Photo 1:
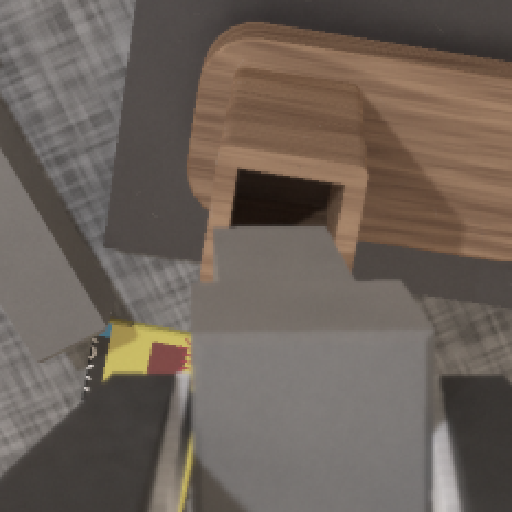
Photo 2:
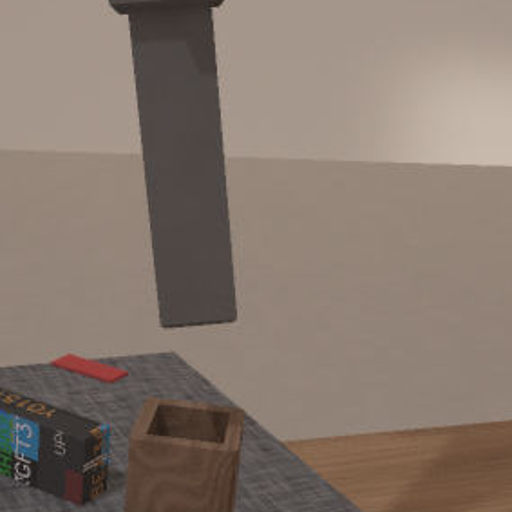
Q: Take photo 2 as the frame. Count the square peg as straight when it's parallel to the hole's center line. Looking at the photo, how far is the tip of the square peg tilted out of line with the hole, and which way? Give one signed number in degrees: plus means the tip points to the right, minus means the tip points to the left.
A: 10°
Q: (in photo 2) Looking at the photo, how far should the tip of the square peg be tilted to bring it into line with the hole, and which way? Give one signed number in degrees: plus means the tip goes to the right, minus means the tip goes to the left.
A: -10°
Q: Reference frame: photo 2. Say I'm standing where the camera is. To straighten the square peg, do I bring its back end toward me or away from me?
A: Toward
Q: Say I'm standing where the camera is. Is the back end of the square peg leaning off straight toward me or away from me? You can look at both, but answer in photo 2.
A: Away
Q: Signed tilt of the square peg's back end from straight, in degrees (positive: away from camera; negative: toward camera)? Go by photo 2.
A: +4°
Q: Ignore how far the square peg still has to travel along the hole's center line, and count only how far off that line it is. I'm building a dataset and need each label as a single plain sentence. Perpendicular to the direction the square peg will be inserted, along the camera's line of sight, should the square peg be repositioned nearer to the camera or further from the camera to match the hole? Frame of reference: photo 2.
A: It should be repositioned further from the camera.
